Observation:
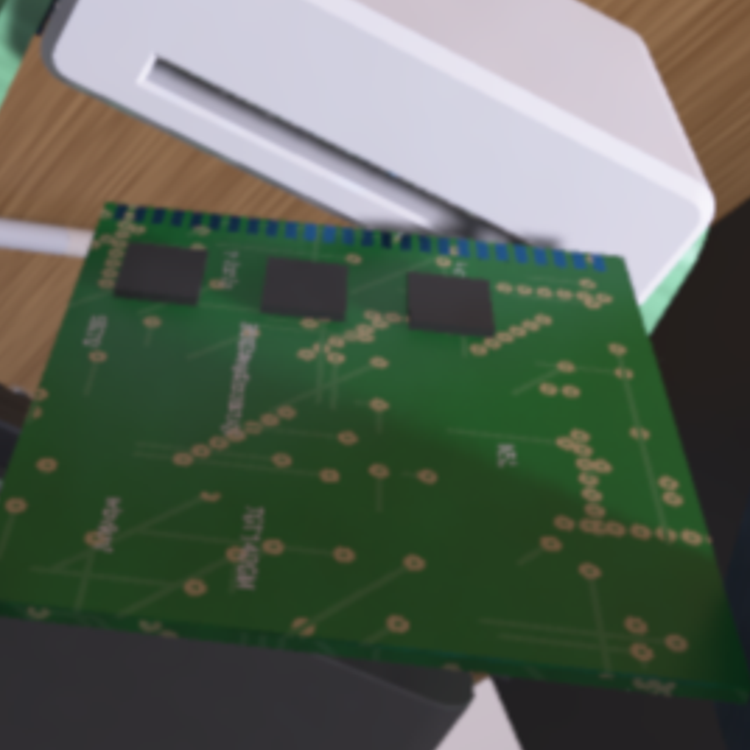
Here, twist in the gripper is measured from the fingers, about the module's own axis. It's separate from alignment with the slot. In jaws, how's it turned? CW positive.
+2.7°
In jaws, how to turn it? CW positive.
-2.7°
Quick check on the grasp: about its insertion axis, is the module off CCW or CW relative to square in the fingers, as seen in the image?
CW
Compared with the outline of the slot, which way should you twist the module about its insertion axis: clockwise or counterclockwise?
Twist it clockwise.
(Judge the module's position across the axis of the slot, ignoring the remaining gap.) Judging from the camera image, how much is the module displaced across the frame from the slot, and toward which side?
2.8 mm toward the left
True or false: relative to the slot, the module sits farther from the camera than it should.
True
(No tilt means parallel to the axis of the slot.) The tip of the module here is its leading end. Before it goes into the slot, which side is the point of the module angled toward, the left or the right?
It's angled toward the right.
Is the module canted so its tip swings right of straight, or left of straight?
Right
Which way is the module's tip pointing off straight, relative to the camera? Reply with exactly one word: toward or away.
away
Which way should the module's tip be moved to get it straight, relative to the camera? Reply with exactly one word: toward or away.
toward
